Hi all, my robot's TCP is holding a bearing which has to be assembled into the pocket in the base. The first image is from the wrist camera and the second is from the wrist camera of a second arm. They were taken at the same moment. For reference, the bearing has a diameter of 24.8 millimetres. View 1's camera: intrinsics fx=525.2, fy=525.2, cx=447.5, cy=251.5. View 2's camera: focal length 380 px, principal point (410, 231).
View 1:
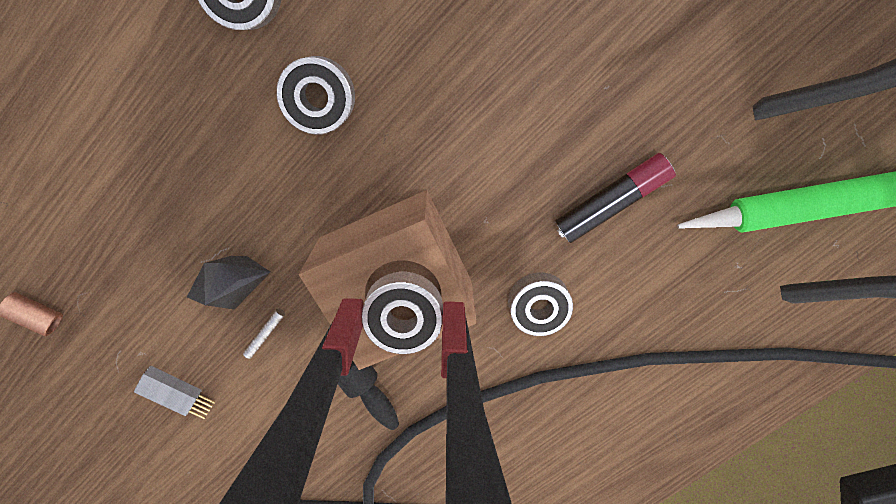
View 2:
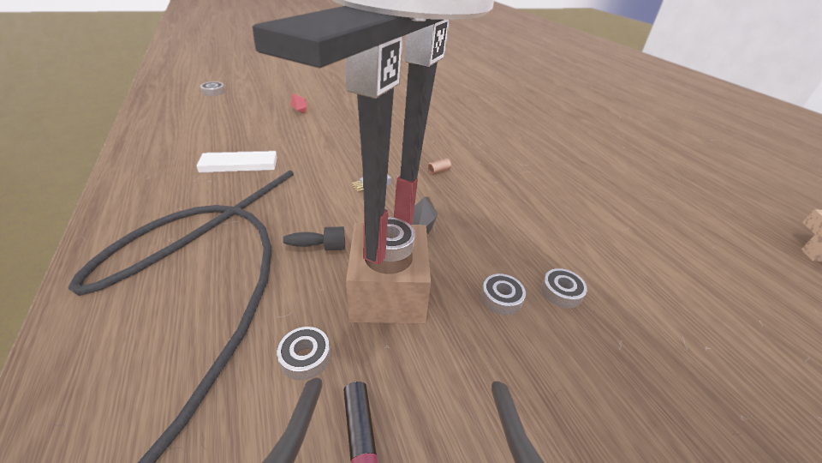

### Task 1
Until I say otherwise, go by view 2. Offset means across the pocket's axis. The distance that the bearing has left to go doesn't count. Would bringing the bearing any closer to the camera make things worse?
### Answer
Yes
